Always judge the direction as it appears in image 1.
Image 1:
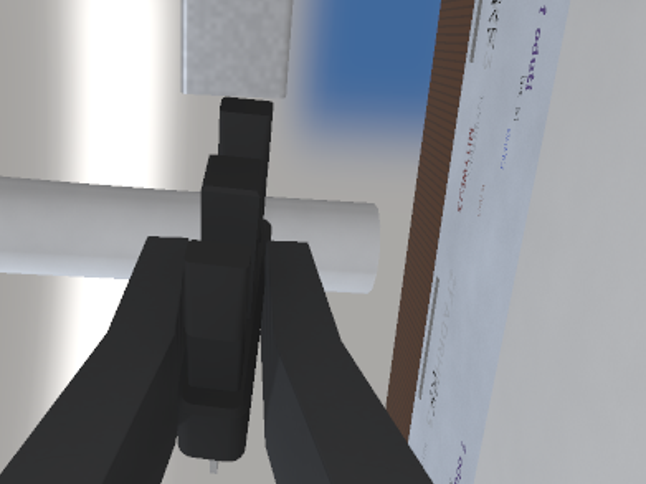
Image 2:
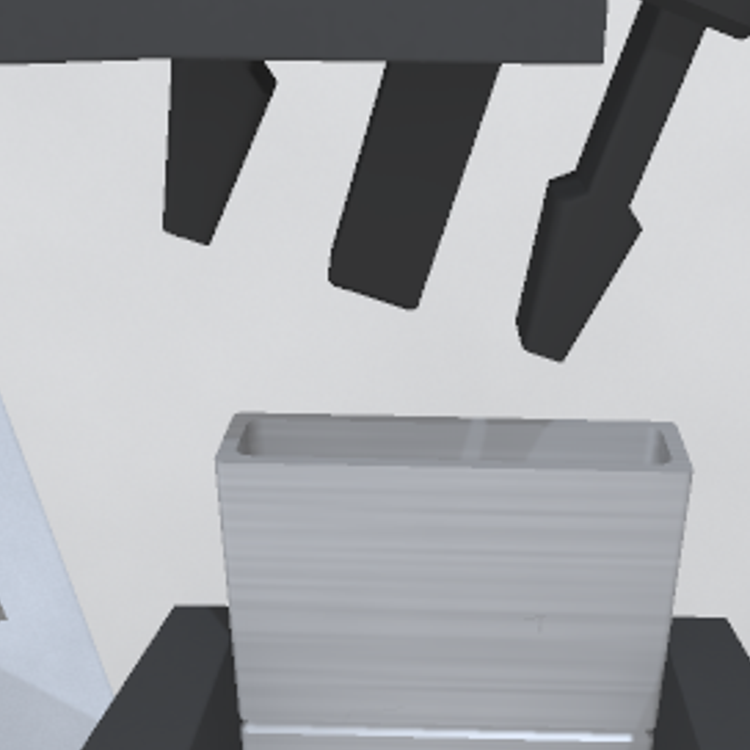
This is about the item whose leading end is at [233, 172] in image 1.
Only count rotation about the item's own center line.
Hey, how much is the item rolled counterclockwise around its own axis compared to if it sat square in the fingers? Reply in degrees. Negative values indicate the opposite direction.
-6

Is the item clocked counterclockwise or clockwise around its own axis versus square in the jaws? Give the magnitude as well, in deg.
Clockwise, 6 degrees
